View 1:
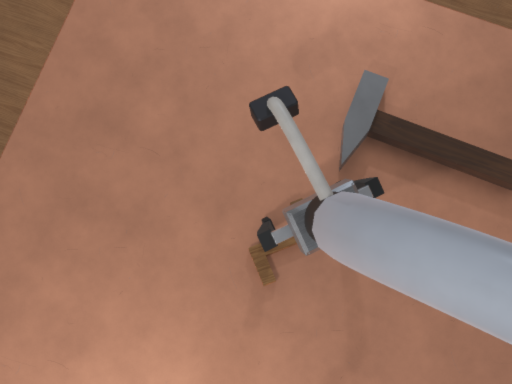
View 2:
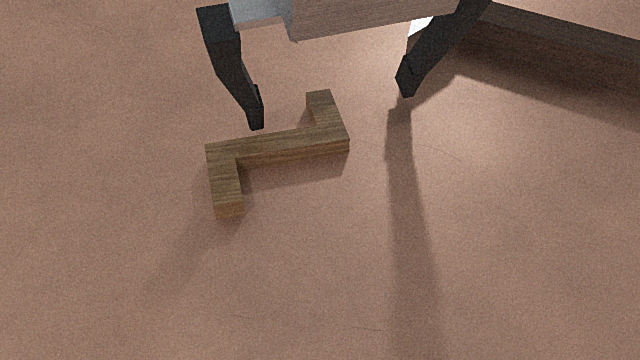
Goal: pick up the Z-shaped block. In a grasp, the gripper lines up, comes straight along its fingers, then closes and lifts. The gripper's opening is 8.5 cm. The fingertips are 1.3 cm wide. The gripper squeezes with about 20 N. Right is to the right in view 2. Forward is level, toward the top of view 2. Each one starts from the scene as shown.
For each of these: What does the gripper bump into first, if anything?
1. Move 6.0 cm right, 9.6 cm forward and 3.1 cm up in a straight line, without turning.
The hammer
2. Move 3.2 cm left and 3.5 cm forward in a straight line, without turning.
Nothing
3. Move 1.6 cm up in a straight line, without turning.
Nothing
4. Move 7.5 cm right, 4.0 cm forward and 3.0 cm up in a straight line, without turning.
Nothing
